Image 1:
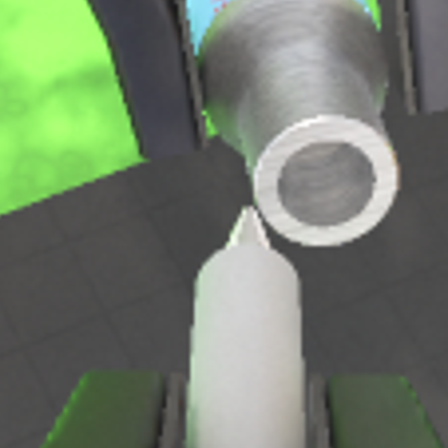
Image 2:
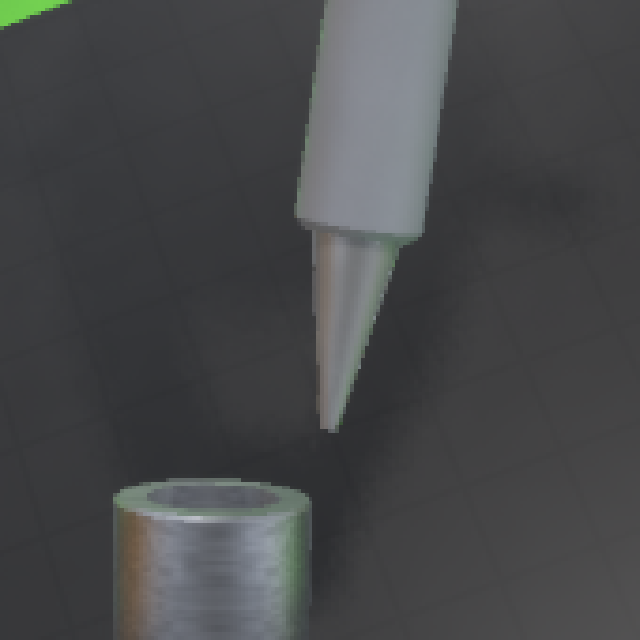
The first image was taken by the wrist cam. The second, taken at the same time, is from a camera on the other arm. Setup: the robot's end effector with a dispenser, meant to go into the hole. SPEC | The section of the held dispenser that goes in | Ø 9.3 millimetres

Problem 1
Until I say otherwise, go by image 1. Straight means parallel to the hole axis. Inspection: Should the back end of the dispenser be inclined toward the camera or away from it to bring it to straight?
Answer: The back end should be inclined 4° away from the camera.
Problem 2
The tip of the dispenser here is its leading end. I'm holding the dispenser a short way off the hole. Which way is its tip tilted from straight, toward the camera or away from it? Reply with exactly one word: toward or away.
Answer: away
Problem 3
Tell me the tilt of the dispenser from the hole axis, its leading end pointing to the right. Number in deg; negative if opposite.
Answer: 6
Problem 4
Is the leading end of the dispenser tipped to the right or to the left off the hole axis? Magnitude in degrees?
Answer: Right, 6°
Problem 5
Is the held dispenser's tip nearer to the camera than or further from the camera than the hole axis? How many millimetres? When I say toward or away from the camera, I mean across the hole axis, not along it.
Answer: Nearer, 3.2 mm
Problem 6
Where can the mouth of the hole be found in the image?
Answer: (326,184)
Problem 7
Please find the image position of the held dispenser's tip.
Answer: (249,212)
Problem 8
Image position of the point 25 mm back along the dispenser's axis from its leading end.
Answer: (247,303)
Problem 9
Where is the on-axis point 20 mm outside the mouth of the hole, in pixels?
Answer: (348,255)
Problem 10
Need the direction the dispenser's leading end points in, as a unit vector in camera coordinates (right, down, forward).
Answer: [-0.02, -0.47, 0.88]
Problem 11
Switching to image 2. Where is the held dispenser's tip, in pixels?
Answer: (328,428)
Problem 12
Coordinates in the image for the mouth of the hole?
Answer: (213,497)
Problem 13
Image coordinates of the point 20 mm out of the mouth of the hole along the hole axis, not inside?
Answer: (217,309)
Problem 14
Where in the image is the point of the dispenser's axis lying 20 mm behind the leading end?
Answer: (356,239)
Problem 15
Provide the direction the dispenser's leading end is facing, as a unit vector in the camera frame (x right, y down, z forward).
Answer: [-0.14, 0.95, 0.27]
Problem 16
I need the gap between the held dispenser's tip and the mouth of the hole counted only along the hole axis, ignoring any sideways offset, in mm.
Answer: 8.0 mm
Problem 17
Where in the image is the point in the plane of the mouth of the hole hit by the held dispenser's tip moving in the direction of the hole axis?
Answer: (325,503)
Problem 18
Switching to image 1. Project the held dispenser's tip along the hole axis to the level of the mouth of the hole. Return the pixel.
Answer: (243,185)
